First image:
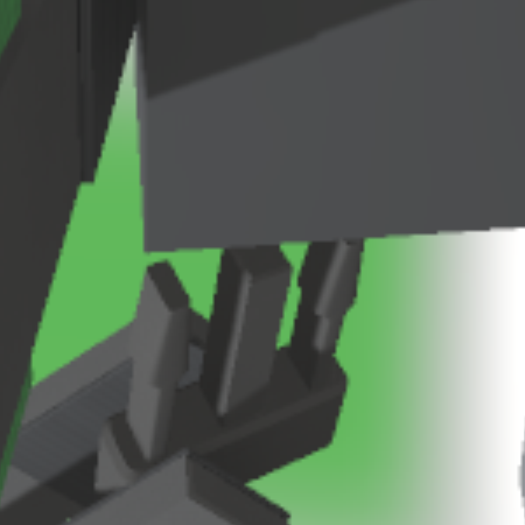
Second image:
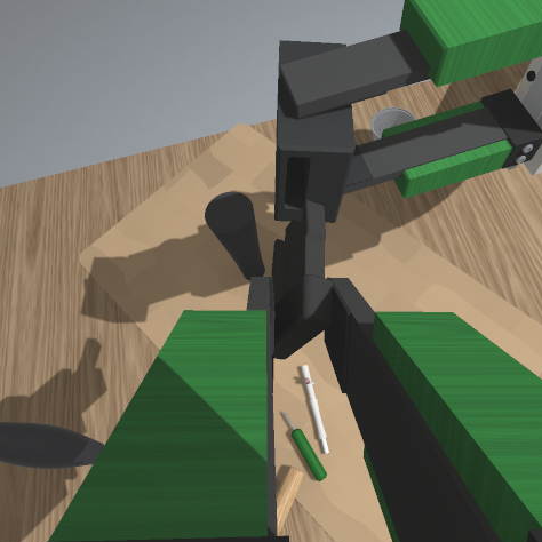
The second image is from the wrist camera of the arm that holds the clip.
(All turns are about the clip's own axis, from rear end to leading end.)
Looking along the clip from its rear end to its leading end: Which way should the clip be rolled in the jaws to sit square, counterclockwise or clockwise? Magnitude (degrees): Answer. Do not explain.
22° counterclockwise
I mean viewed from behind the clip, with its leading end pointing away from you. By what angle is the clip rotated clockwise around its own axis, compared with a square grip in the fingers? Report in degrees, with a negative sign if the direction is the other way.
22
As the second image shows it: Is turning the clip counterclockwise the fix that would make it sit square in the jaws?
yes
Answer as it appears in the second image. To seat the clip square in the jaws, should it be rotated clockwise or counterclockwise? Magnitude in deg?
22° counterclockwise
